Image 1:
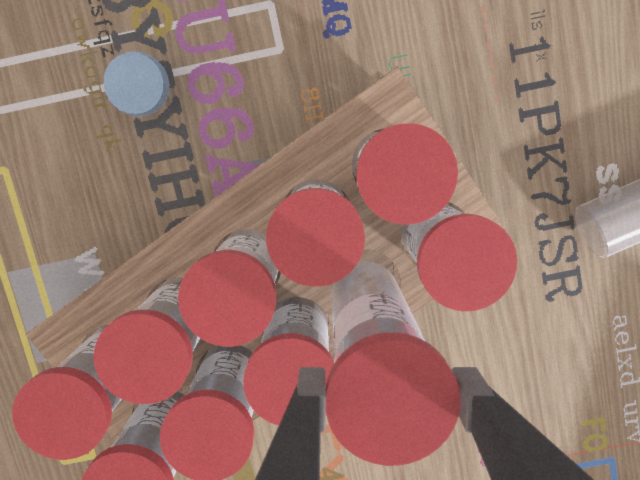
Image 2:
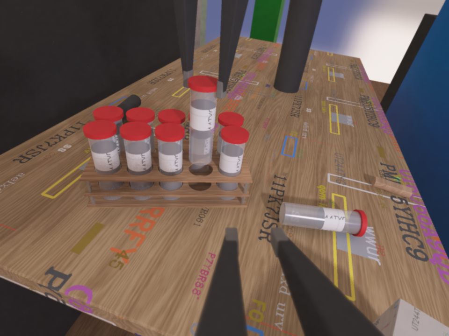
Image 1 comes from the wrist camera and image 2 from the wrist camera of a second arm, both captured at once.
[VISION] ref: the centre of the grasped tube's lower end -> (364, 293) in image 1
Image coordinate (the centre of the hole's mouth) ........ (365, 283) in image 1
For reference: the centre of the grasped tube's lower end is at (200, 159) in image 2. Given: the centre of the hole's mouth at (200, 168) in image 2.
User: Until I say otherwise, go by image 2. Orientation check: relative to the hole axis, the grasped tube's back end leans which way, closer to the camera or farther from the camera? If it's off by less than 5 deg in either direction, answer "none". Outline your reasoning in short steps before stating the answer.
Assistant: If it were straight, the grasped tube would be seen about 54° from end-on
It's seen about 54° from end-on
Its back end leans 54 - 54 = 0°
Answer: none
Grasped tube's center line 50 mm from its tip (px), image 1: (375, 337)
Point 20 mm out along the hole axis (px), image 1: (369, 297)
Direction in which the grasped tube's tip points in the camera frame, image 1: [0.00, -0.18, 0.98]
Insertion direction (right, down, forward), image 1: [-0.01, -0.18, 0.98]
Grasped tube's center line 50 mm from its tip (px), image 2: (202, 122)
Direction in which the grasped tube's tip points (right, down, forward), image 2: [-0.10, 0.79, 0.61]
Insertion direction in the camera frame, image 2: [-0.10, 0.79, 0.61]
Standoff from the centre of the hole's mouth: 13.7 mm
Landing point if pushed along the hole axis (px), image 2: (199, 168)
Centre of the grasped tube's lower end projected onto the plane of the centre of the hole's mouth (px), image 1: (362, 284)

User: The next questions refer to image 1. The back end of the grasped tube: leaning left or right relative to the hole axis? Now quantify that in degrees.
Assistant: 0 deg
